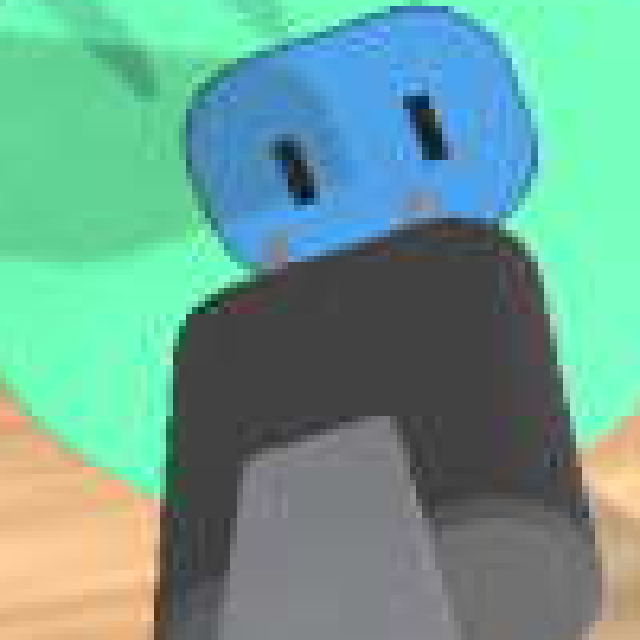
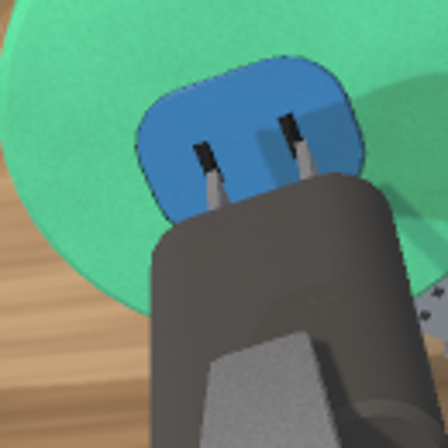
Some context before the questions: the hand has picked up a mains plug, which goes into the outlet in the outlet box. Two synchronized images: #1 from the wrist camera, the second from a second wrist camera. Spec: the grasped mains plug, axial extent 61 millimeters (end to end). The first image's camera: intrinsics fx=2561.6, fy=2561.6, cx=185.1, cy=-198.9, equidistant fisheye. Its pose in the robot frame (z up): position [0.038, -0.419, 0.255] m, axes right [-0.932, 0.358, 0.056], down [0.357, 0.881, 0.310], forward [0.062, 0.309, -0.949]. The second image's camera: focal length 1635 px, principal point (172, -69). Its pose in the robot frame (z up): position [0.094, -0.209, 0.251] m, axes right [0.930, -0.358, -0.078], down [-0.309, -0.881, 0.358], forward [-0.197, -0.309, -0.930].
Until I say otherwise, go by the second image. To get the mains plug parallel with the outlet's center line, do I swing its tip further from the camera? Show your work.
If it were straight, the mains plug would be seen about 28° from end-on
It's seen about 31° from end-on
Its tail end leans 31 - 28 = 3° further from the camera, so its tip points nearer to the camera
Final answer: yes
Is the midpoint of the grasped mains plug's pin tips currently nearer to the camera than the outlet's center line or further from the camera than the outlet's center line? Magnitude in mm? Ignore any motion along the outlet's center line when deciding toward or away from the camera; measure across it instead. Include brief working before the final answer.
The second image: tip at (263, 174), outlet at (250, 150)
The first image: tip at (352, 239), outlet at (360, 150)
Let g be the gap along the axis, d the offset away from the second image's camera, and s the offset to the right in the second image
s ≈ 1.5 mm
In the second image it looks 3.3 mm out along the axis: 0.46 g + 0.89 d - 0.01 s = 3.3
In the first image it looks 7.7 mm out along the axis: 0.46 g - 0.89 d - 0.03 s = 7.7
Solving: g = 12.0 mm, d = -2.5 mm
Final answer: nearer, 2.5 mm
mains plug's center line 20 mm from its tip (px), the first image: (359, 347)
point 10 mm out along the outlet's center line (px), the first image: (366, 202)
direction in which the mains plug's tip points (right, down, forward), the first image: [0.03, -0.28, 0.96]
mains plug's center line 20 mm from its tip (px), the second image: (273, 258)
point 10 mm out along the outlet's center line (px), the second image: (253, 184)
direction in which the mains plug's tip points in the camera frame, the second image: [-0.01, -0.39, 0.92]
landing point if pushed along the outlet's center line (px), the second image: (259, 133)
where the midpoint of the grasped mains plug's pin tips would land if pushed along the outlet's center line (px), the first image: (346, 175)
